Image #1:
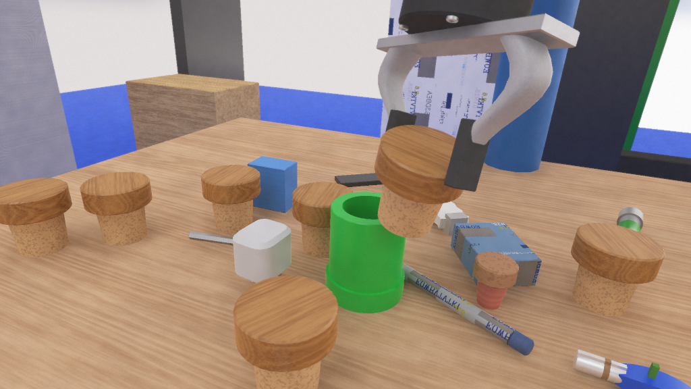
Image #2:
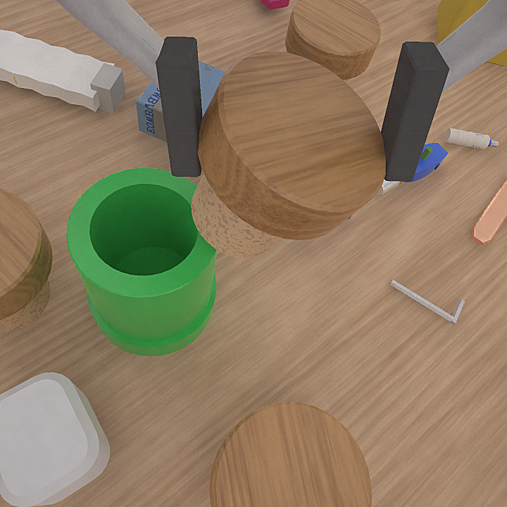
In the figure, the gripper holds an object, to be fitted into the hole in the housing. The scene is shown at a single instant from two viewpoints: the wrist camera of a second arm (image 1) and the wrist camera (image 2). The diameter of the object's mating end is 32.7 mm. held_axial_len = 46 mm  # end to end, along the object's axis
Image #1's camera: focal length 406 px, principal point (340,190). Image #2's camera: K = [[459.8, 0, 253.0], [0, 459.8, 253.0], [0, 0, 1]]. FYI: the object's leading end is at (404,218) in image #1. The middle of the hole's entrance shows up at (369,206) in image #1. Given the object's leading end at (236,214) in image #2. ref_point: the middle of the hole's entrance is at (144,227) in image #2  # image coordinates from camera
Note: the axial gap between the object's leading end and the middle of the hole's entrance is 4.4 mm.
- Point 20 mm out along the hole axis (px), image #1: (371,175)
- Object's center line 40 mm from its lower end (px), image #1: (424,158)
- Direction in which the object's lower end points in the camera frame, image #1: [-0.15, 0.78, 0.61]
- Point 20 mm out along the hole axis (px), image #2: (139,190)
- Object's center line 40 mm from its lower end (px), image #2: (298,138)
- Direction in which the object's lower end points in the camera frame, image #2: [-0.41, 0.40, 0.82]
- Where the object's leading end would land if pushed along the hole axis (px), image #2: (235,221)
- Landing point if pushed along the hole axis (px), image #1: (403,225)
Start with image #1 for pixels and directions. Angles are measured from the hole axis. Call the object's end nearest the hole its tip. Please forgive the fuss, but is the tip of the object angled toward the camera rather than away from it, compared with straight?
No
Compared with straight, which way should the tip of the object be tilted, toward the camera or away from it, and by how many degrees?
Toward the camera, 14°
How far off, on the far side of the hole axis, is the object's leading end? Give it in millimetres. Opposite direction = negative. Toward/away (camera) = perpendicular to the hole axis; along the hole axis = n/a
-20.3
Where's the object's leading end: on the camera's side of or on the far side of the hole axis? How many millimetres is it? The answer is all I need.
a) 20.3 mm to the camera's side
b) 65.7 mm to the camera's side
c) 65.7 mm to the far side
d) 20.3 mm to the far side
a
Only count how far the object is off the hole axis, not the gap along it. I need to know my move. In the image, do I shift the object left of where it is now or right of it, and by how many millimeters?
Left of it, 20.4 mm
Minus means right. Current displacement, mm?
-20.4 mm
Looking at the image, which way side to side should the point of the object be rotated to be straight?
Right
